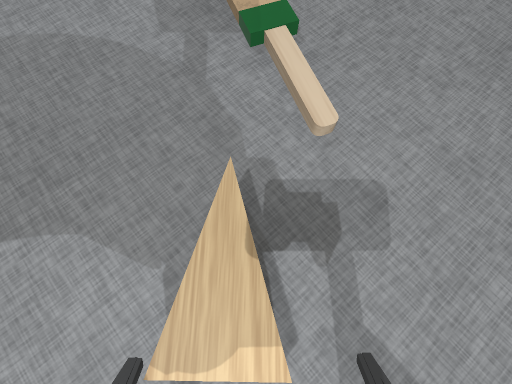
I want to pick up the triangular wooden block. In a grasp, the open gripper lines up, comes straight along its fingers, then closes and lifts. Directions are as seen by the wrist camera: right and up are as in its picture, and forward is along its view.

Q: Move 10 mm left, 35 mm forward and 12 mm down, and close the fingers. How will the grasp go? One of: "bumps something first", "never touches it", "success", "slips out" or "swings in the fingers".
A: success
